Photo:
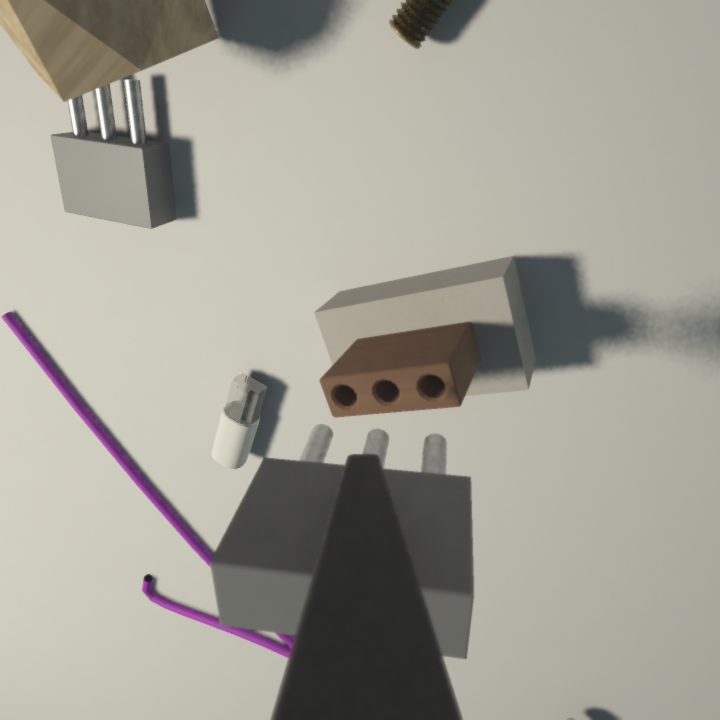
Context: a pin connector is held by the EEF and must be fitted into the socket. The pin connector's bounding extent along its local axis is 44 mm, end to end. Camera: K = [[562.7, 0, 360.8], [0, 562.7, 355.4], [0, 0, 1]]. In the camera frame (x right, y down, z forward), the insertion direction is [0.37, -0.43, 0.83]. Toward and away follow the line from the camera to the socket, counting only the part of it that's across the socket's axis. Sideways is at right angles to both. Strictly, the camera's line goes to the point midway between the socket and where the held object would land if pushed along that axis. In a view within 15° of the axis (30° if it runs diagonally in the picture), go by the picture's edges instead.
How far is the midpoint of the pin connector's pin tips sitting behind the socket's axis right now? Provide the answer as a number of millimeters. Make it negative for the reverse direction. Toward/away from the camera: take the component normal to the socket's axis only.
-5
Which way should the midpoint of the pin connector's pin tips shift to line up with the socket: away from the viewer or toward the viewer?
Away
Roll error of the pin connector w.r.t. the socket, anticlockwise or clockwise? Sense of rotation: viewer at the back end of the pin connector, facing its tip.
Clockwise
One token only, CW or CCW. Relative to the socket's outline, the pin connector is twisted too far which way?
CW
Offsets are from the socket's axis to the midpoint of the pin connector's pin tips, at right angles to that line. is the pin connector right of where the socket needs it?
yes
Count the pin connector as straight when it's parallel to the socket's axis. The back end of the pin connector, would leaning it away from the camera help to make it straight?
Yes
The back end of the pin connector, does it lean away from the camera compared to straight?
No
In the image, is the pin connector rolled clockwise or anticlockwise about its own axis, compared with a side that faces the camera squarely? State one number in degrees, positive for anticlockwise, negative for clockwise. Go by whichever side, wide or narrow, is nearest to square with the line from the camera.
+10
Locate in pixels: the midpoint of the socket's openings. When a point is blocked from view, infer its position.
(386, 392)
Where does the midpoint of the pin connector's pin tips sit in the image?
(378, 438)
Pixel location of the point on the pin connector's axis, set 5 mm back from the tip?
(374, 451)
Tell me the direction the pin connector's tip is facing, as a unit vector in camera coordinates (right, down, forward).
[0.16, -0.44, 0.89]
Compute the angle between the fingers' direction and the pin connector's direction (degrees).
9 degrees
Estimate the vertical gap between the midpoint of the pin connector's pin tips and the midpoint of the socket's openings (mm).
22 mm
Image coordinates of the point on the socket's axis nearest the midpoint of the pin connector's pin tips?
(353, 441)
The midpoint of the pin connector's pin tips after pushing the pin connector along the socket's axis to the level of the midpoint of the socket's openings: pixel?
(408, 388)
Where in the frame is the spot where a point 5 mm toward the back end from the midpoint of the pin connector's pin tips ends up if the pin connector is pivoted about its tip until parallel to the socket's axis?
(369, 451)
